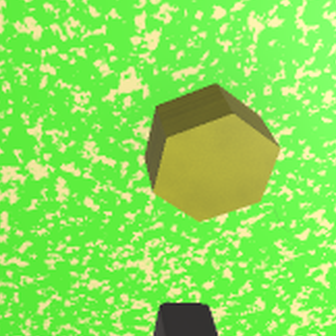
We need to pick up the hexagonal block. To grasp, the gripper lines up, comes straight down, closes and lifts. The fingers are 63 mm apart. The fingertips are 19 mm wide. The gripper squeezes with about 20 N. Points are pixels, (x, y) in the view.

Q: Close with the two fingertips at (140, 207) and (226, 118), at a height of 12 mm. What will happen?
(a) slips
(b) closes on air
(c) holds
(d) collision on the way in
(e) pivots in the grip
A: d
